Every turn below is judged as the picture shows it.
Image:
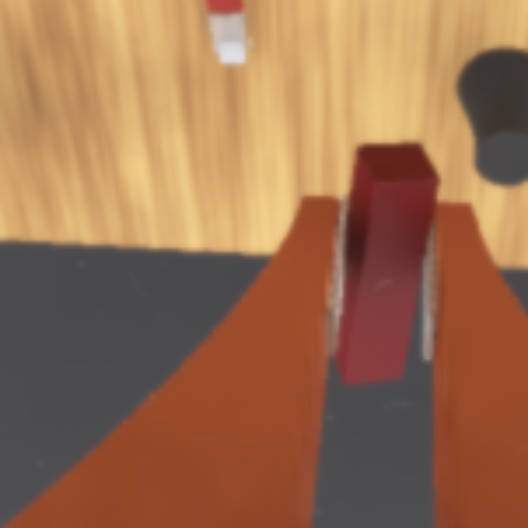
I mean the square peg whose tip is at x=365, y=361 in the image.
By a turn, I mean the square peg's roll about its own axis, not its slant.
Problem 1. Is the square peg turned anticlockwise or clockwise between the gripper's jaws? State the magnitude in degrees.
anticlockwise, 18°
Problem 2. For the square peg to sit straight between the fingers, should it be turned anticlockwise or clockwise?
clockwise
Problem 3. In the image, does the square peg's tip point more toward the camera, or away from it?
away
